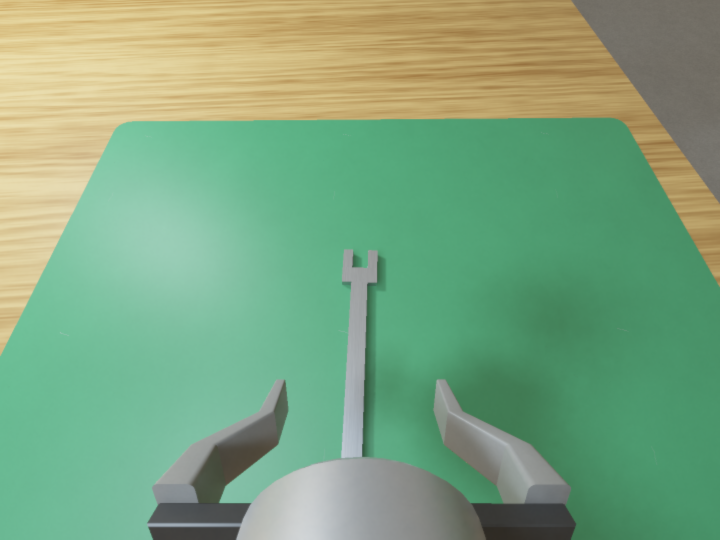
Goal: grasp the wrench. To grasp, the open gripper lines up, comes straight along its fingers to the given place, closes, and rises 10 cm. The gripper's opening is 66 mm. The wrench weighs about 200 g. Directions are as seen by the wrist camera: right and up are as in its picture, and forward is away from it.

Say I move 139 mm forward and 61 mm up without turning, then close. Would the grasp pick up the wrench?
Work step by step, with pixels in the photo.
Open fingertips: (324, 264) and (396, 264)
Their height above the table: 13 mm
Way in: clear.
The fingers overlap it by 2 mm from their tips.
Width at the pads: 31 mm
Once gripped, the pads press on it head-on.
Weight: about 200 g
Center of mass: (357, 333)
The pads can hold that.
Answer: Yes
